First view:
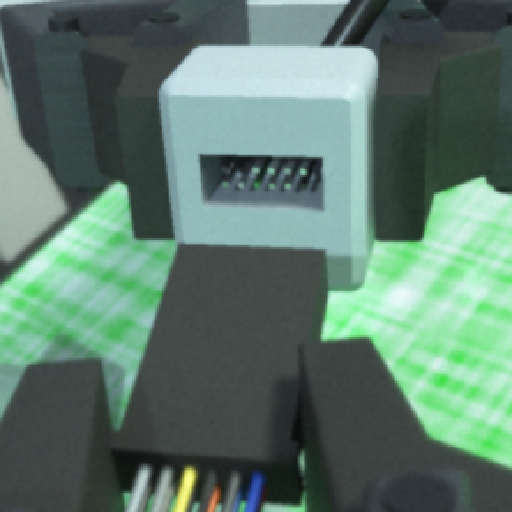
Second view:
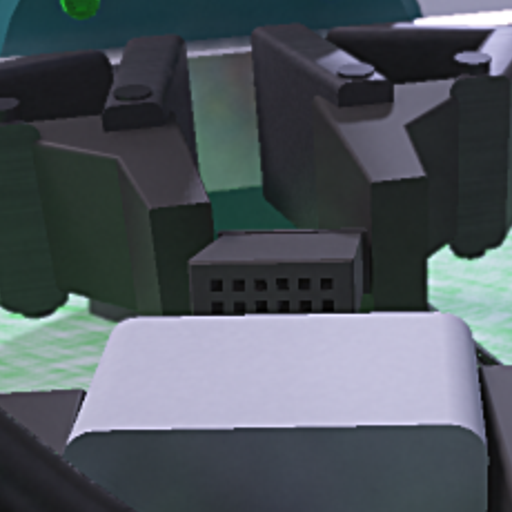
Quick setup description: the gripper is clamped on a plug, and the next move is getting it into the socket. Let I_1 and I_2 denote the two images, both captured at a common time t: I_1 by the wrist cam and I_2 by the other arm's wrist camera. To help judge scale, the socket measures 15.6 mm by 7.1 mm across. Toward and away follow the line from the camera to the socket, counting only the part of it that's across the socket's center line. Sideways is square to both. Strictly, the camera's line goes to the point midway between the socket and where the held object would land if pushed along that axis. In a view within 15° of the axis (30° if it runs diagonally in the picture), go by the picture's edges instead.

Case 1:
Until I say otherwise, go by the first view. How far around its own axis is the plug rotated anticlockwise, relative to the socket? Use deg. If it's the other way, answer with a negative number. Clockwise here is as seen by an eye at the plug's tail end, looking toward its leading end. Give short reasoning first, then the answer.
Across its leading end, its midline runs from [184, 263] to [327, 270]
Matched to the socket, that would run from [184, 263] to [327, 270]
So it's rolled about 0°
=> 0
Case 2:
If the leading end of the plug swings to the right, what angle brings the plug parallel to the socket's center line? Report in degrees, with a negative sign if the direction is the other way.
8
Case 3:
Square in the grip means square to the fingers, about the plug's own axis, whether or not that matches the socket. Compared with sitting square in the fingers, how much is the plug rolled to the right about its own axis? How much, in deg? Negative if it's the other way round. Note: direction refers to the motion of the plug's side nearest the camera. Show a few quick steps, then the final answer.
Across its leading end, its midline runs from [184, 263] to [327, 270]
Square in the fingers, that would run from [183, 259] to [327, 274]
So it's rolled about 5° to the left
=> -5
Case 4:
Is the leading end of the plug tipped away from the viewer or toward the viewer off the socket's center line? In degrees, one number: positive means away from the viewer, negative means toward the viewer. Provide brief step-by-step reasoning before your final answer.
Leading end at [255, 267]
20 mm back along its center line: [217, 424]
If it were straight, that would be at [209, 372]
The difference has a component of 50.0 px away from the viewer
At about 9.05 px/mm, that's 50.0 / 9.05 = 5.5 mm
Its tail end leans asin(5.5 / 20) = 16° that way, so its leading end points toward the viewer
=> -16
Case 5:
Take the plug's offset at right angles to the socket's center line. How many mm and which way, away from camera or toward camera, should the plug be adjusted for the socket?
2.7 mm away from the camera.
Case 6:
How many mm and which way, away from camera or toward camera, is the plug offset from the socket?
2.7 mm toward the camera.
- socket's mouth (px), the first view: [261, 182]
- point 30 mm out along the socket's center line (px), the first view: [203, 299]
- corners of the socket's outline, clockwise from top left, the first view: [198, 153], [323, 157], [324, 211], [203, 207]
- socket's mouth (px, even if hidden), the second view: [303, 452]
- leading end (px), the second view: [272, 295]
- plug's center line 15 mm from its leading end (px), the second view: [286, 274]
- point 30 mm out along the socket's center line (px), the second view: [321, 278]
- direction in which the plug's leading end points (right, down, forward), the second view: [0.01, 0.25, -0.97]
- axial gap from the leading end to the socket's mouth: 24.5 mm
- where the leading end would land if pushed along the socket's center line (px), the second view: [246, 443]
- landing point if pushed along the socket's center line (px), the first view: [294, 176]
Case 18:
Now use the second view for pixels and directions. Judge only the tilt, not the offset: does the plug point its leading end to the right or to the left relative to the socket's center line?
left
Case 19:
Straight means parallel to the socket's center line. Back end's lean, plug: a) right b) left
a
